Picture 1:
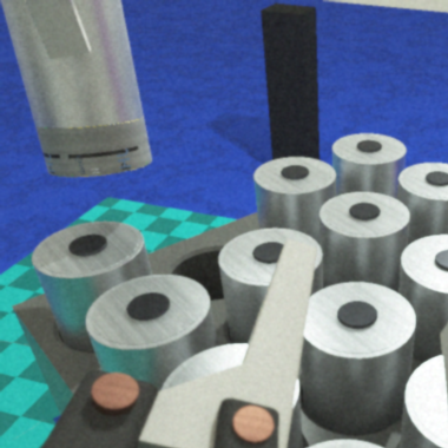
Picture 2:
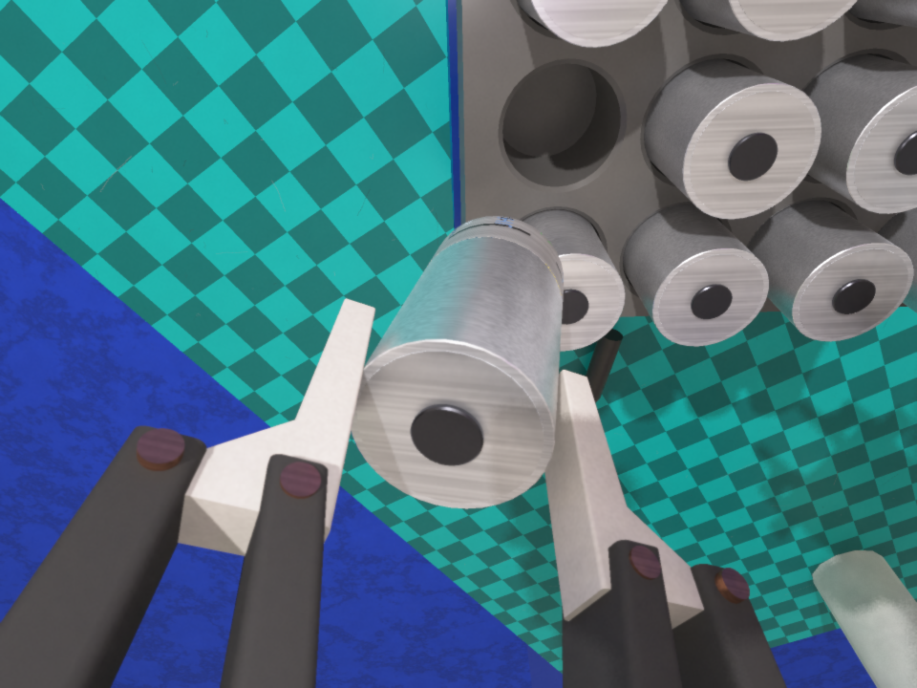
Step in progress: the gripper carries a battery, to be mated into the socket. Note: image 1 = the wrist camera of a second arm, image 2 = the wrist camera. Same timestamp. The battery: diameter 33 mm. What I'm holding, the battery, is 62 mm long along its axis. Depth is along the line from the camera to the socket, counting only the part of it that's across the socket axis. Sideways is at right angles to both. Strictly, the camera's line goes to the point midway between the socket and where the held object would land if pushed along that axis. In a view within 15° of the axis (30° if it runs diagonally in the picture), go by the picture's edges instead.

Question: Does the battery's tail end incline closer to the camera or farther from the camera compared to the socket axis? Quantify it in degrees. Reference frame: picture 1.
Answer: farther, 13 degrees

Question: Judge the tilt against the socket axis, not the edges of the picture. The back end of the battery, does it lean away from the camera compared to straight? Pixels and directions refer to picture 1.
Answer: Yes

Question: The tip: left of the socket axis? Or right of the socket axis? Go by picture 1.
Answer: left

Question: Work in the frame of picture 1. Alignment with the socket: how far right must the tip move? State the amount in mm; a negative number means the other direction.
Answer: 30.5
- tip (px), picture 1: (102, 166)
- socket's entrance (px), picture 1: (214, 271)
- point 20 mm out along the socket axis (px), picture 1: (207, 227)
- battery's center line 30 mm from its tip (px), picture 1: (80, 74)
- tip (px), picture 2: (496, 280)
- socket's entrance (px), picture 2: (562, 130)
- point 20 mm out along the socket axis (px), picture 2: (576, 150)
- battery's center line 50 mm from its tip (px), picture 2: (460, 393)
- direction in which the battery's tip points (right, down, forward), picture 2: [0.19, -0.50, 0.85]
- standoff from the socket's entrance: 43.9 mm
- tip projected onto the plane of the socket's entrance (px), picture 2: (484, 212)
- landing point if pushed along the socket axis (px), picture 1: (130, 269)

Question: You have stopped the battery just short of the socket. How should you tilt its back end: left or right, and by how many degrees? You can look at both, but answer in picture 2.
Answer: Right, 9°

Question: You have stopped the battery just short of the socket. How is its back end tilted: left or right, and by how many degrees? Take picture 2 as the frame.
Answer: Left, 9°
